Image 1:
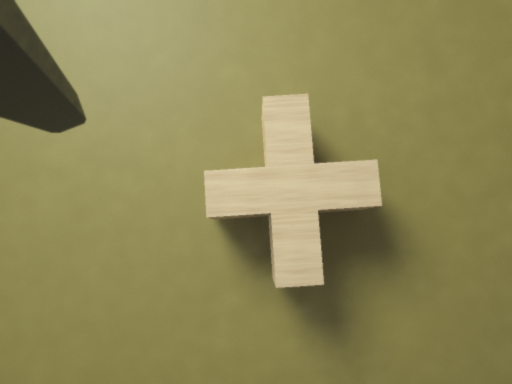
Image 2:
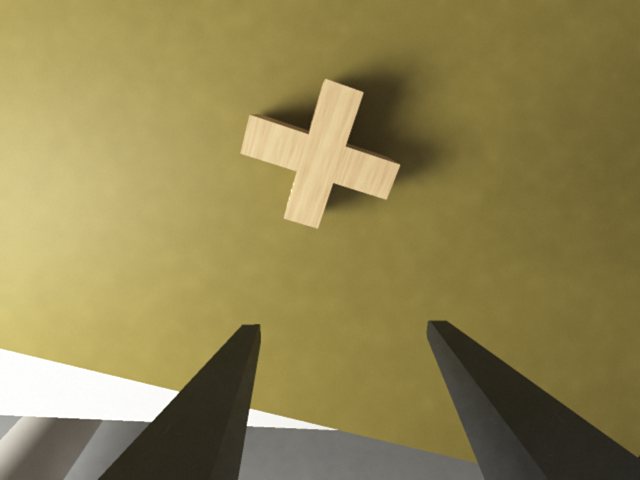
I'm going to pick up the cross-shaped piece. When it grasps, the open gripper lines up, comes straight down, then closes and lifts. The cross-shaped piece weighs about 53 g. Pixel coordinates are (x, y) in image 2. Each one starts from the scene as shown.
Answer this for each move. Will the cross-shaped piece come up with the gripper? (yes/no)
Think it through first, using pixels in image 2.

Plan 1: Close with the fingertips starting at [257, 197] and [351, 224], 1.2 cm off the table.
Way in: clear.
The fingers overlap it by 2.0 cm from their tips.
Width at the pads: 1.9 cm
Once gripped, the pads press on it head-on.
Weight: about 53 g
Center of mass: [320, 155], 3.6 cm horizontally from the middle of where it's gripped
The pads can hold that.
Answer: yes

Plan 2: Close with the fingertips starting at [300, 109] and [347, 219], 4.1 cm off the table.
Way in: clear.
Between the pads: nothing. They close 0.9 cm short of it.
Answer: no

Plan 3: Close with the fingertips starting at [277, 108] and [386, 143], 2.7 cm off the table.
Way in: clear.
The fingers overlap it by 0.6 cm from their tips.
Width at the pads: 1.9 cm
Once gripped, the pads press on it head-on.
Weight: about 53 g
Center of mass: [320, 155], 1.7 cm horizontally from the middle of where it's gripped
The pads can hold that.
Answer: yes

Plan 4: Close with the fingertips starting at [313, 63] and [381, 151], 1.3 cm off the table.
Way in: a finger hits the cross-shaped piece at [384, 159].
Answer: no

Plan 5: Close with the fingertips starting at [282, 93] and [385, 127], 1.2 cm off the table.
Way in: clear.
The fingers overlap it by 2.1 cm from their tips.
Width at the pads: 1.9 cm
Once gripped, the pads press on it head-on.
Weight: about 53 g
Center of mass: [320, 155], 2.5 cm horizontally from the middle of where it's gripped
The pads can hold that.
Answer: yes

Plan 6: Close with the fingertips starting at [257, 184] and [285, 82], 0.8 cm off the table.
Way in: clear.
The fingers overlap it by 2.4 cm from their tips.
Width at the pads: 1.9 cm
Once gripped, the pads press on it head-on.
Weight: about 53 g
Center of mass: [320, 155], 3.0 cm horizontally from the middle of where it's gripped
The pads can hold that.
Answer: yes
